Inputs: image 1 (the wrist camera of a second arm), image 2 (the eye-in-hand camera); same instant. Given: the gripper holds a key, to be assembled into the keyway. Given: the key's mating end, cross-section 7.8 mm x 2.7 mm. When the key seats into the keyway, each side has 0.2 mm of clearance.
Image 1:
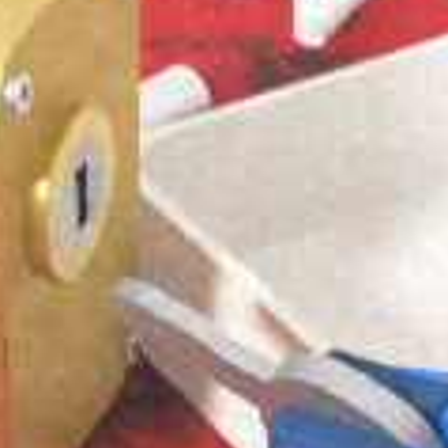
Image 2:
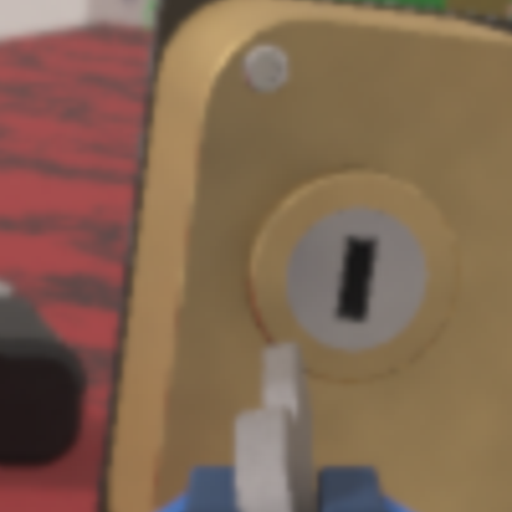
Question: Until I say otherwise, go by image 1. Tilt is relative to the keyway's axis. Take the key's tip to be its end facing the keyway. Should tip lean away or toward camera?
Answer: away
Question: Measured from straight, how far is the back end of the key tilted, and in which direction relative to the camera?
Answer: 3°, away from the camera
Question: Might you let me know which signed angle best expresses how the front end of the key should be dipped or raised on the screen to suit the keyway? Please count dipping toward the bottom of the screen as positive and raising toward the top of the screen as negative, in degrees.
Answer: +18°
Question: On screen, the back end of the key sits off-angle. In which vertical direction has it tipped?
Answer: Down
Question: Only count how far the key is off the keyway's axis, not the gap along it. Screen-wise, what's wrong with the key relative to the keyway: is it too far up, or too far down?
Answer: It's too far down on the screen.
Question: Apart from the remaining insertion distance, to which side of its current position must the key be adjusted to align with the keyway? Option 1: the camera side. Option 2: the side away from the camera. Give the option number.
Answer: 2
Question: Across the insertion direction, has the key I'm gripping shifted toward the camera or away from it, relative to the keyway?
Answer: It has shifted toward the camera.
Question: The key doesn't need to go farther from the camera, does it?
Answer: Yes, it does.
